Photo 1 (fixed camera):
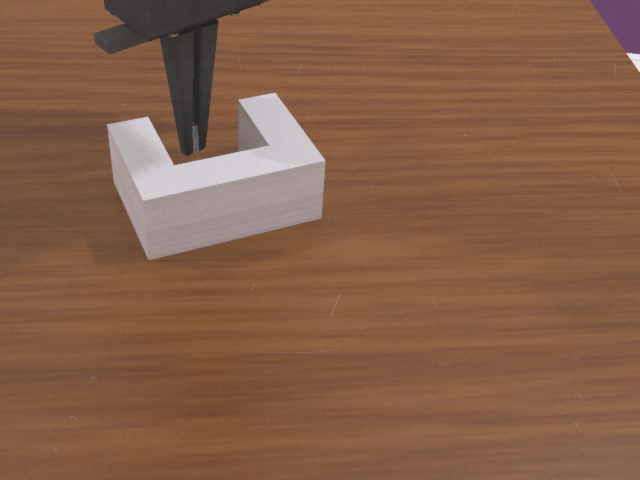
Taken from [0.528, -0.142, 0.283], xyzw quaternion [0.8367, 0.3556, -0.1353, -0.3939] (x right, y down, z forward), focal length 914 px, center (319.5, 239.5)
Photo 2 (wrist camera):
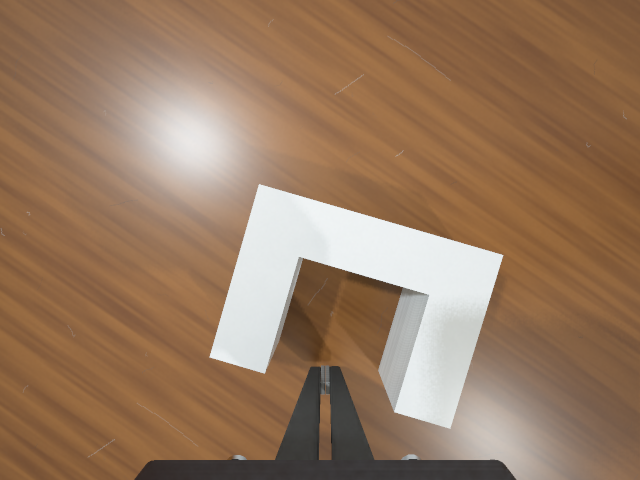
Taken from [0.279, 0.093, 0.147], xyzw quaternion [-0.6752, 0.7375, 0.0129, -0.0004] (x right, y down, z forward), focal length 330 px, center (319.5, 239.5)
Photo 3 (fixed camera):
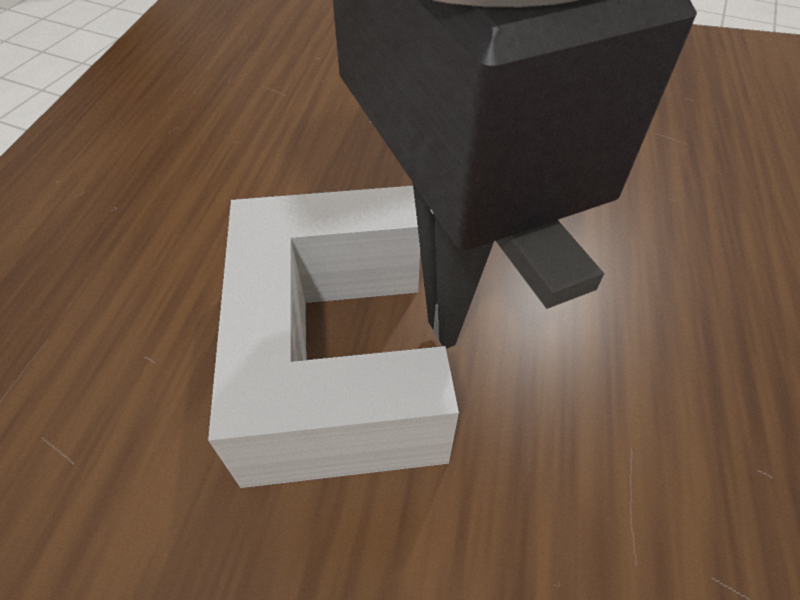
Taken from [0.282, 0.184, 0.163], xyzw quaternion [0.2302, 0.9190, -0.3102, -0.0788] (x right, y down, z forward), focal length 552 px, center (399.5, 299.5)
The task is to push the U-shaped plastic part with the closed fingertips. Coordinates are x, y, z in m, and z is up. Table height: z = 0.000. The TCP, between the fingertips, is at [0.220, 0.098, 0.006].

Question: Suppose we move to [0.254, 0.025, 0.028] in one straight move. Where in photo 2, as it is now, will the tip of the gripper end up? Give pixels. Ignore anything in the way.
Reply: [518, 287]

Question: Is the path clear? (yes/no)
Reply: no

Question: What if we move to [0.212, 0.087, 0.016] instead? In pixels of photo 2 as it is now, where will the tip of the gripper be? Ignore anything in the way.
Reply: [353, 398]
